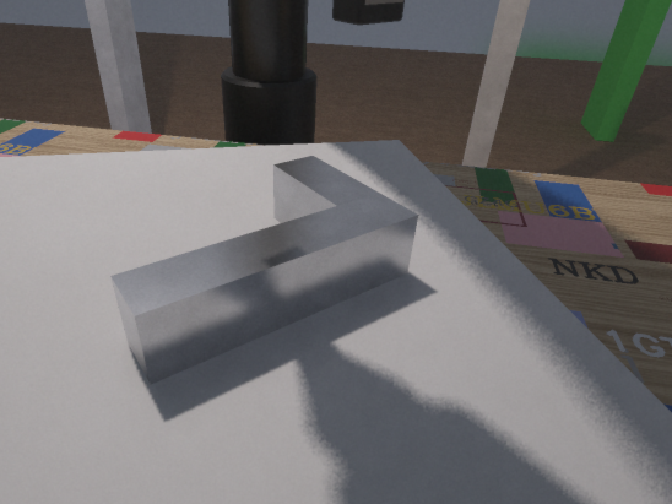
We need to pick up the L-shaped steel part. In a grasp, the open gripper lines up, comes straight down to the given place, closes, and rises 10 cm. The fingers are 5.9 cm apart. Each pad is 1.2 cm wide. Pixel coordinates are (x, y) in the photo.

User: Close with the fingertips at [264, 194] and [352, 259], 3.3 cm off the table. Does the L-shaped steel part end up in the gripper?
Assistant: No.
